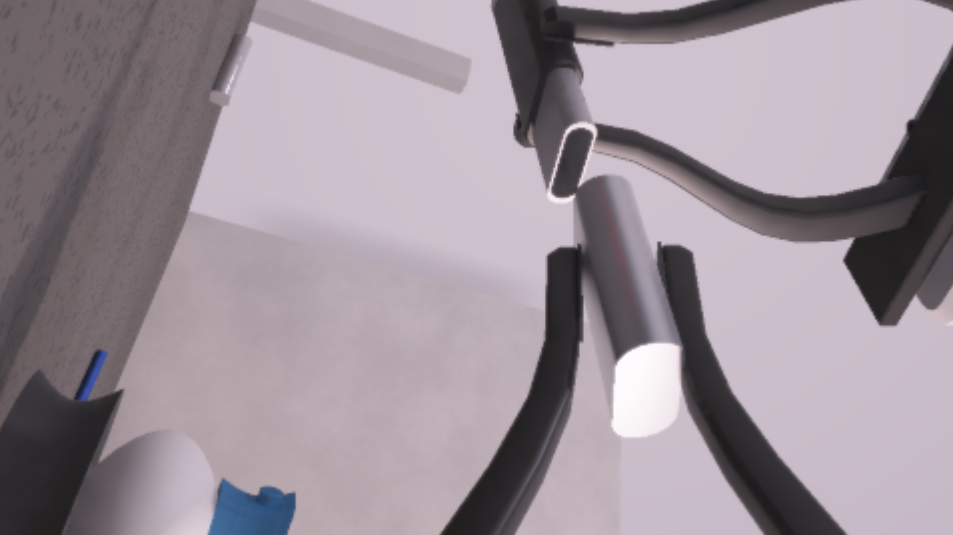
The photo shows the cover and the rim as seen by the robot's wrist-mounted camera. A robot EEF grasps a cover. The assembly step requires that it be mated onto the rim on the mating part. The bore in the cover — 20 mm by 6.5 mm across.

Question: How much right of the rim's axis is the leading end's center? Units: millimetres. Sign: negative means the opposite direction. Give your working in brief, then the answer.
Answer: Leading end at (601, 222), rim at (571, 164)
Gap along the axis ≈ 17.2 mm
Pushed straight on, it lands at (580, 155)
Its miss has a component of 10.6 px right
Scale that way ≈ 5.44 px/mm
Offset = 10.6 / 5.44 = 1.9 mm
Answer: 1.9

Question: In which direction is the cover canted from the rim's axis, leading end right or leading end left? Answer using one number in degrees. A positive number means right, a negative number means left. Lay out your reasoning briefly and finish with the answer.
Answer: Leading end at (601, 222)
30 mm back along its center line: (644, 379)
If it were straight, that would be at (650, 372)
The difference has a component of 8.0 px left
At about 7.03 px/mm, that's 8.0 / 7.03 = 1.1 mm
Its back end leans asin(1.1 / 30) = 2° that way, so its leading end points right
Answer: 2

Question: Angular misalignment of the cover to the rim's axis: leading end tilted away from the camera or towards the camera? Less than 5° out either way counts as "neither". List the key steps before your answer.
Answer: Leading end at (601, 222)
30 mm back along its center line: (644, 379)
If it were straight, that would be at (650, 372)
The difference has a component of 5.4 px away from the camera
At about 4.11 px/mm, that's 5.4 / 4.11 = 1.3 mm
Its back end leans asin(1.3 / 30) = 2° that way, so its leading end points towards the camera
Answer: neither

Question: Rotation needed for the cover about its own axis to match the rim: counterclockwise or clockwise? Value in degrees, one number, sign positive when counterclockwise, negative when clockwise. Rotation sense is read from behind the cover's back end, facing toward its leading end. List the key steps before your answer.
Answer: Across its leading end, its midline runs from (573, 226) to (629, 218)
Matched to the rim, that would run from (574, 221) to (628, 223)
So it's rolled about 14° counterclockwise
Answer: -14

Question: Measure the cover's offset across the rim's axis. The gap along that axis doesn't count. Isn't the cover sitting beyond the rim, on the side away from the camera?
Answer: No

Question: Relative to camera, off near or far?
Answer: Near

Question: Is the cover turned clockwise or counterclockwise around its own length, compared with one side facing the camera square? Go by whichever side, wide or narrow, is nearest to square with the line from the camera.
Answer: Clockwise
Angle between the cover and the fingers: 11°
